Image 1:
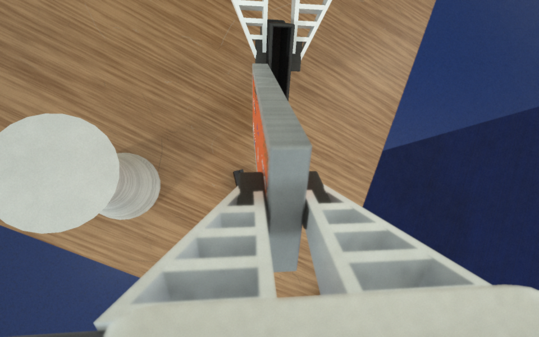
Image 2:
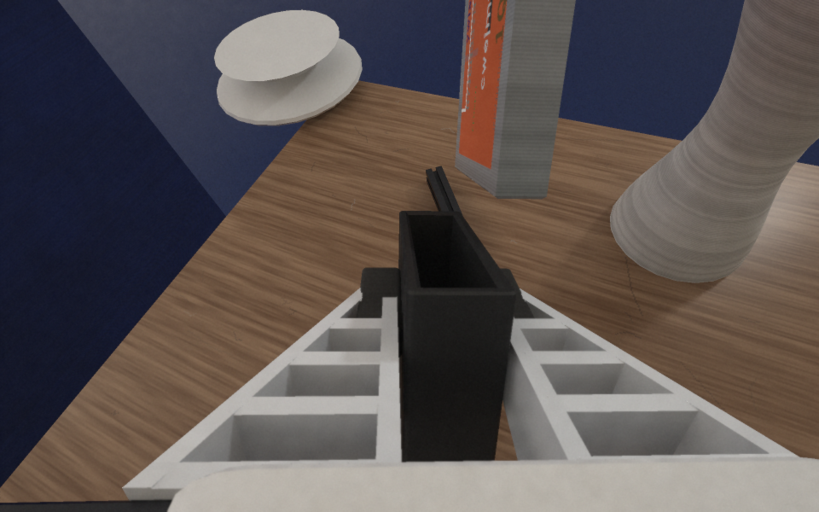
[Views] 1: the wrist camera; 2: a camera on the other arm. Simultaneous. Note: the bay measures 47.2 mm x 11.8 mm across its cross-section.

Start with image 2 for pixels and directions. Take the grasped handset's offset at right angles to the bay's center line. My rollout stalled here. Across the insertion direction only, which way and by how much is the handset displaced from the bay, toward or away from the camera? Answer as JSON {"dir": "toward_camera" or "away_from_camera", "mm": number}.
{"dir": "away_from_camera", "mm": 22.7}

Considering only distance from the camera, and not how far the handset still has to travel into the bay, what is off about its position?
It is too far from the camera
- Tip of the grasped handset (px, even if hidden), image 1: [259, 98]
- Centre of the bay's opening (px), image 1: [279, 65]
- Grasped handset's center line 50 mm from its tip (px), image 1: [265, 123]
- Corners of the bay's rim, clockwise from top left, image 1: [273, 26], [291, 27], [285, 99], [269, 99]
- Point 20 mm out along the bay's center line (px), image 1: [283, 71]
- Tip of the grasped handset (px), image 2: [490, 180]
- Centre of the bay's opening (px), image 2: [441, 239]
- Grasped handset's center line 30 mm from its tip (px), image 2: [503, 44]
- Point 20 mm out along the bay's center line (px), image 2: [447, 137]
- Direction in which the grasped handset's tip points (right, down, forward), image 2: [-0.02, 0.94, 0.35]
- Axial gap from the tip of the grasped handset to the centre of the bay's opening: 9.0 mm
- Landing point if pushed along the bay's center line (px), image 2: [487, 216]
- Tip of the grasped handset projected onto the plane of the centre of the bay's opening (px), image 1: [258, 94]
